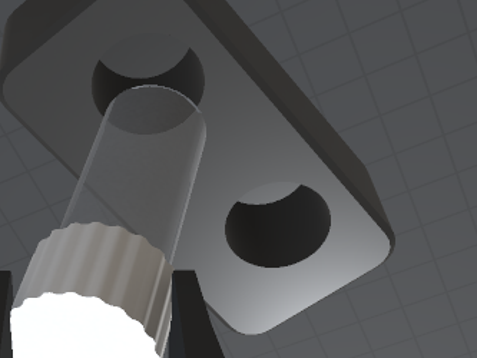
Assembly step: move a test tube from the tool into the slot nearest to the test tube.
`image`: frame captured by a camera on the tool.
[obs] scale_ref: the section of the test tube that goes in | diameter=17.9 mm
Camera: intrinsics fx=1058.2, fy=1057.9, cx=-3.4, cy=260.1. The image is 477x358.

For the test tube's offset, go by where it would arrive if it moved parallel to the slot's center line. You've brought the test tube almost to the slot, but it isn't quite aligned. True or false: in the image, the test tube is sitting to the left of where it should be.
False
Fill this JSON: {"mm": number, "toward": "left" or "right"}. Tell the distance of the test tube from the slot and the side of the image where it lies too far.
{"mm": 1, "toward": "right"}
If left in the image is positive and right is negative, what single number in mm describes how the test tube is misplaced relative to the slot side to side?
-1 mm
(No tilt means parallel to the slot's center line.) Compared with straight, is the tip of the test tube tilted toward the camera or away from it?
The tip is tilted 5° toward the camera.
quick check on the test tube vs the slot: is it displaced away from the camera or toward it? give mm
away from the camera, 1 mm
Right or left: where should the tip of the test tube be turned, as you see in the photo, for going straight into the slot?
left
